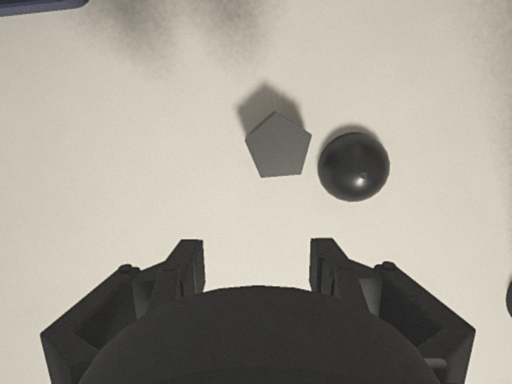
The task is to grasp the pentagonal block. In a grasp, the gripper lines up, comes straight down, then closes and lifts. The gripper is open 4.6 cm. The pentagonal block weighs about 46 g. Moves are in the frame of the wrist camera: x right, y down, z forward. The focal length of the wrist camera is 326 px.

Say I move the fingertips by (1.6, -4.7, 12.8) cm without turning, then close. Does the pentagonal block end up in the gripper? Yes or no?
Yes

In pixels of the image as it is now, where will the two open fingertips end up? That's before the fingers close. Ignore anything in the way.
(247, 172) and (302, 171)

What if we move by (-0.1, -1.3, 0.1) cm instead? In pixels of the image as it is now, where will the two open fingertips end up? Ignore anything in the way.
(202, 230) and (306, 229)

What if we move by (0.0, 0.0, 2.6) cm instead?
(212, 250) and (301, 249)

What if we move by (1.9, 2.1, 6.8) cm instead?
(250, 270) and (321, 269)

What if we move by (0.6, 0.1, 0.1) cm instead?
(219, 263) and (323, 262)

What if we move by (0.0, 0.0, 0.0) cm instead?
(204, 261) and (309, 260)

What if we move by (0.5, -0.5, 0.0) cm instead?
(215, 249) and (320, 248)

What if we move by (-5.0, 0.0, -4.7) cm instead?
(9, 295) and (165, 293)

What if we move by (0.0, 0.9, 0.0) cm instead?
(204, 281) and (309, 280)
